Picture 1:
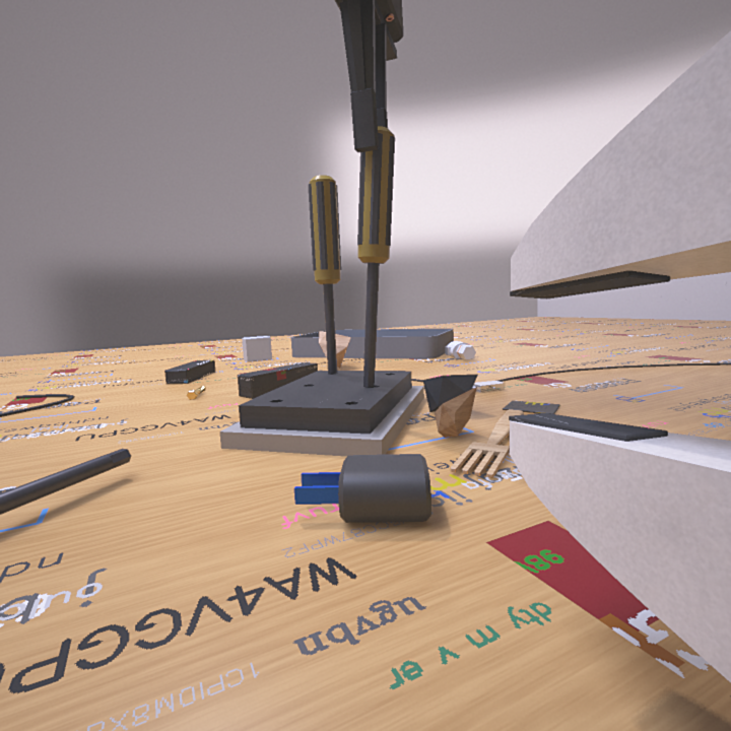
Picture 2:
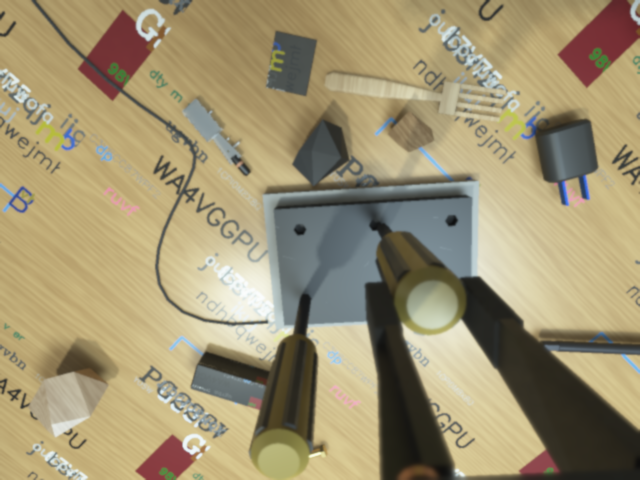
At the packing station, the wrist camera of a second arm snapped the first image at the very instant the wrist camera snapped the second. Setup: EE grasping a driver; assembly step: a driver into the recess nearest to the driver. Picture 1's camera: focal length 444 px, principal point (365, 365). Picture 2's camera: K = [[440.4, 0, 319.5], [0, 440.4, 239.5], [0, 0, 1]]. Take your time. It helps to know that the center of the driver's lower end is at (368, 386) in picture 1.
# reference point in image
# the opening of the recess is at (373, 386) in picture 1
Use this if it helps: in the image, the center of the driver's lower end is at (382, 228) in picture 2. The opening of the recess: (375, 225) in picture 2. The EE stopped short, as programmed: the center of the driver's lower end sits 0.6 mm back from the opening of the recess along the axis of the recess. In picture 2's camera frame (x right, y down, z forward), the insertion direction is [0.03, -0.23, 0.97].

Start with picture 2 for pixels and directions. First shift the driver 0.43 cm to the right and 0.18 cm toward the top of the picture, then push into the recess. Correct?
No. That move goes the wrong way. Swing the driver's tail end 4° toward the bottom of the picture, pivoting on its tip. Turn it 6° clockwise, as seen from its tail end. Move the driver 0.43 cm to the left and 0.18 cm toward the top of the picture. Then push it straight in.
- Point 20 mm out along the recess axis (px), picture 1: (372, 355)
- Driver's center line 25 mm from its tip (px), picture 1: (370, 347)
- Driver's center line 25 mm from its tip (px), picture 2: (386, 234)
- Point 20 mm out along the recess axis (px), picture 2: (378, 232)
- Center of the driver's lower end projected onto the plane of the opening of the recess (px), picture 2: (382, 228)
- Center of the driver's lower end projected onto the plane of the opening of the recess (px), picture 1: (368, 387)
